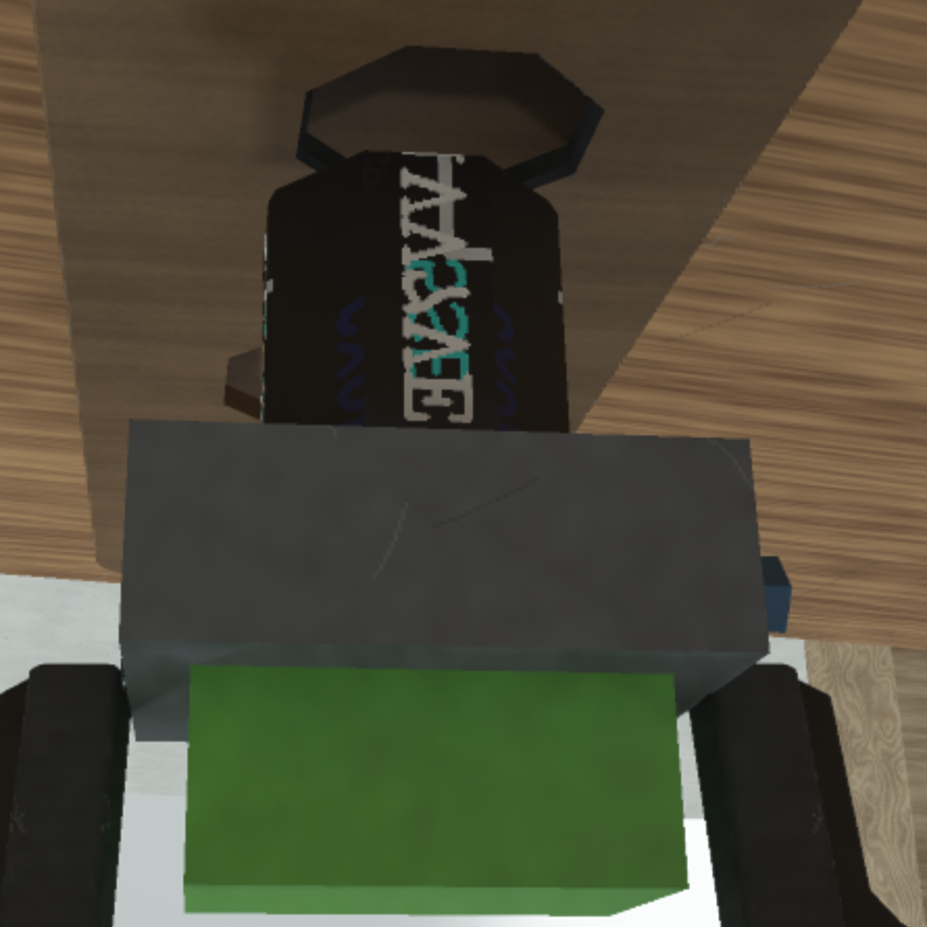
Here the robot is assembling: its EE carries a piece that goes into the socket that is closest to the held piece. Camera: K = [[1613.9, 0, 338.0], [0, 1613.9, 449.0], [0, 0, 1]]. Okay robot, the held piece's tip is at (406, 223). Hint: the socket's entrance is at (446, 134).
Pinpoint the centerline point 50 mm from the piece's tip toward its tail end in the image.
(415, 781)

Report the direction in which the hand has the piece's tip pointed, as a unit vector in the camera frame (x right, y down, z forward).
[0.00, -0.93, 0.36]

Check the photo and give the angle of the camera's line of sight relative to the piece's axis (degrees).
61 degrees

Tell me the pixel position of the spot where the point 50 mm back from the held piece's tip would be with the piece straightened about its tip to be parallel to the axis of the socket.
(415, 781)

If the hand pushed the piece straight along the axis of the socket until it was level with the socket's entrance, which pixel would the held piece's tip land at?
(404, 132)

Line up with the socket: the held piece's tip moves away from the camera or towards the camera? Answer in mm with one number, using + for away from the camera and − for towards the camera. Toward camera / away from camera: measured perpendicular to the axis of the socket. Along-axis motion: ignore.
1

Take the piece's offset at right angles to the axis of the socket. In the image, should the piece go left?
No

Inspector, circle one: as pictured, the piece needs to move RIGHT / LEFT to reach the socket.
Right

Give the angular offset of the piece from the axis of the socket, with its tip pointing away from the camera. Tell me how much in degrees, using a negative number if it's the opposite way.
0

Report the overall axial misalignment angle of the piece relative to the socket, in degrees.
0 degrees
